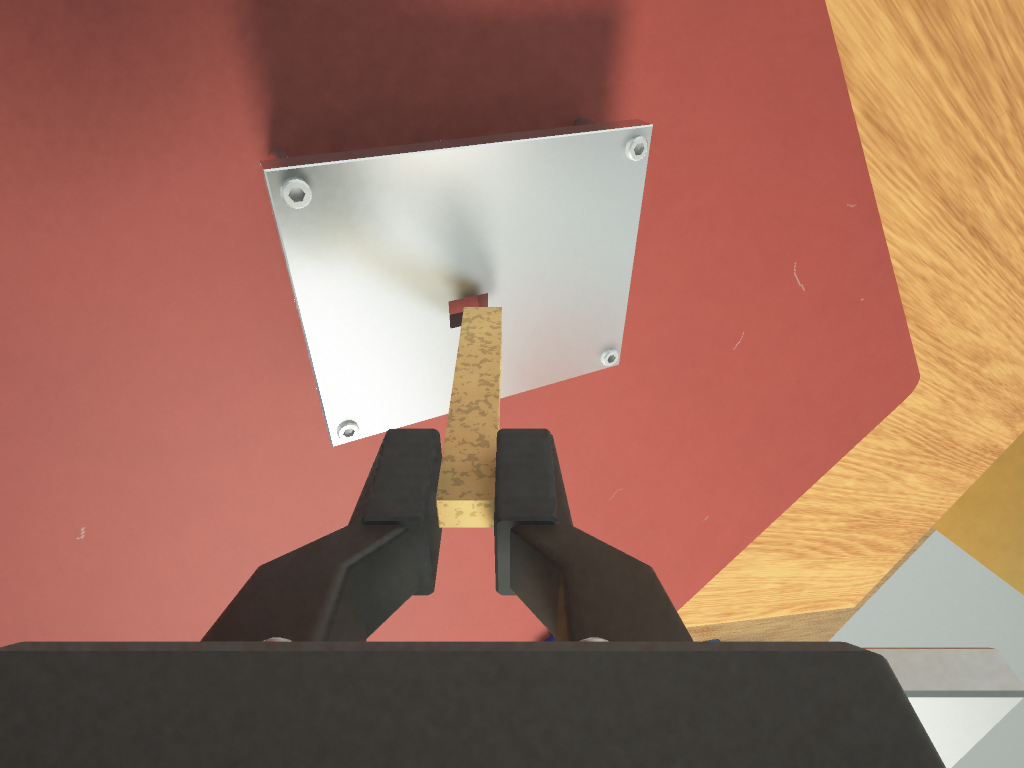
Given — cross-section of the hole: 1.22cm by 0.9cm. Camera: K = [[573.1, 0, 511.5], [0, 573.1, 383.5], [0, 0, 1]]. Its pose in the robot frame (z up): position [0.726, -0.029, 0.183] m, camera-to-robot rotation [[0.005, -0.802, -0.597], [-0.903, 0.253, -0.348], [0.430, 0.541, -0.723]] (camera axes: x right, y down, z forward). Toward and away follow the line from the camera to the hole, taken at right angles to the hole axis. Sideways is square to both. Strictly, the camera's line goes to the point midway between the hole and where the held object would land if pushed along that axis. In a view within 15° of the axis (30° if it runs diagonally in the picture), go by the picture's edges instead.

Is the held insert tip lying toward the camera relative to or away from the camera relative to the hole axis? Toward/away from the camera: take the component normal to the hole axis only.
away
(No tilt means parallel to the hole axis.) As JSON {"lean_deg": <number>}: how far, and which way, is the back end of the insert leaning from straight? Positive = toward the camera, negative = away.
{"lean_deg": 16}
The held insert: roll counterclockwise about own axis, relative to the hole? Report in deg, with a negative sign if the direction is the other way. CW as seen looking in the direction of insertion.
0
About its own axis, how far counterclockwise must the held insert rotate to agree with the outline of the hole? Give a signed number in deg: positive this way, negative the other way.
0
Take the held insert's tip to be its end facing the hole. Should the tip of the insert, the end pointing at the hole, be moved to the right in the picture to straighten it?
No
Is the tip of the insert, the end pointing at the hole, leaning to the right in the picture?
Yes
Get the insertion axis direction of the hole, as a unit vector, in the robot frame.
[0.00, 0.00, -1.00]
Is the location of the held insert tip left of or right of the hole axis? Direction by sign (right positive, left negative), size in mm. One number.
1.8
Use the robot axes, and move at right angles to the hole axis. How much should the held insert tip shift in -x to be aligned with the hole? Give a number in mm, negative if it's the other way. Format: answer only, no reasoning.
-0.1
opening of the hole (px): (469, 310)
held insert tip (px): (483, 318)
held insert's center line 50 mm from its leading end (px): (473, 430)
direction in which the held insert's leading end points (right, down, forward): [0.00, -0.58, 0.82]
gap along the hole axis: 5.5 mm
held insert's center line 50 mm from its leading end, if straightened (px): (571, 420)
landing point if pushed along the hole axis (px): (475, 309)
